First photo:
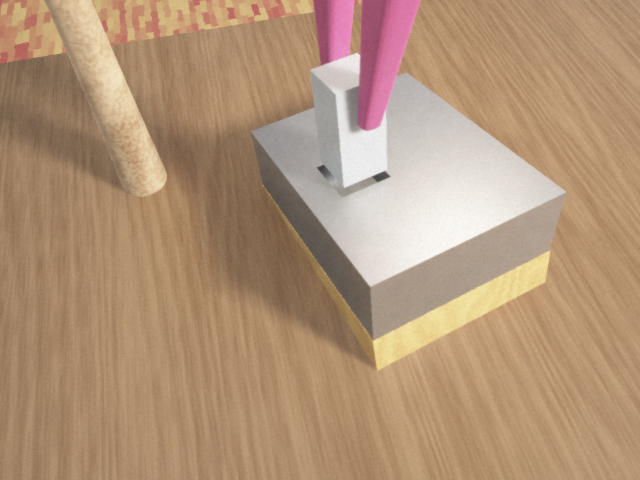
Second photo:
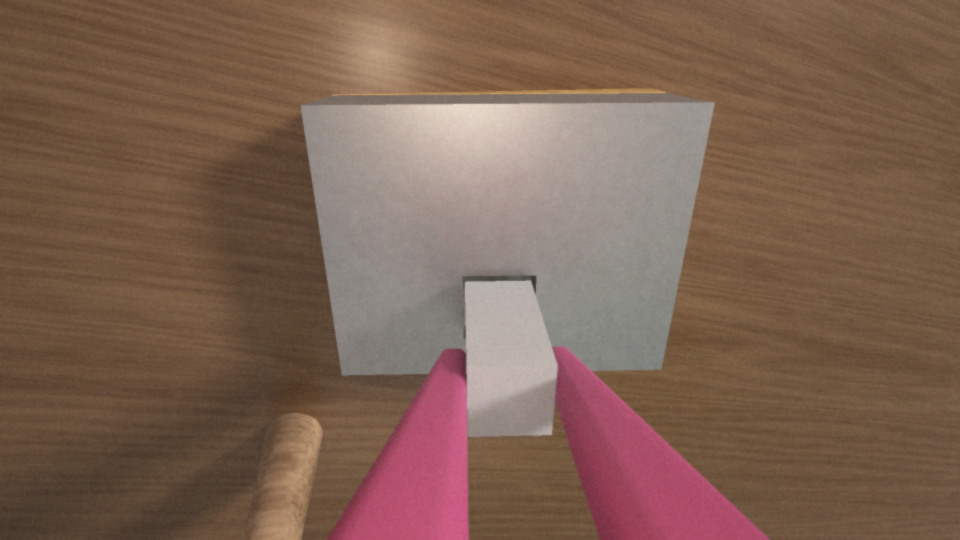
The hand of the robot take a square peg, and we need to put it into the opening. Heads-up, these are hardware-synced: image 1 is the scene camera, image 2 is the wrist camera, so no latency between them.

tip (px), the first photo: [353, 165]
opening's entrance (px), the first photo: [352, 172]
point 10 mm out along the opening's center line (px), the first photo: [351, 153]
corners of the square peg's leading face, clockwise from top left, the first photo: [321, 161], [362, 144], [386, 169], [344, 187]
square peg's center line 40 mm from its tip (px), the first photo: [347, 82]
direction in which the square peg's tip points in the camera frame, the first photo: [0.10, 0.68, 0.72]
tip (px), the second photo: [497, 310]
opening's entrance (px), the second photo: [499, 308]
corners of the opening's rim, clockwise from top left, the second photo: [462, 276], [536, 275], [533, 338], [463, 339]
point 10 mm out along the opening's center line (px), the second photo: [501, 324]
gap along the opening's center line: 2.7 mm
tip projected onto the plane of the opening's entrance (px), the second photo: [496, 305]
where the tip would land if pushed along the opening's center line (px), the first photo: [353, 170]
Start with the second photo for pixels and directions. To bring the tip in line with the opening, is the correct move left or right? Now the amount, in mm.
right, 0.6 mm
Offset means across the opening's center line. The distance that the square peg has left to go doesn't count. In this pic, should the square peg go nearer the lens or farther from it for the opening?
Farther
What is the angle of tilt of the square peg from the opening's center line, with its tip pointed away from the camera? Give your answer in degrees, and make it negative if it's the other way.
0
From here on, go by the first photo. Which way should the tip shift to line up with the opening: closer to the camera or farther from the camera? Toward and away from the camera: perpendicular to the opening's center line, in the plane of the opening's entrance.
closer
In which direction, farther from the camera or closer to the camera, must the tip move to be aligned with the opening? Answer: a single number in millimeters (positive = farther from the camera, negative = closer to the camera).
-1.1
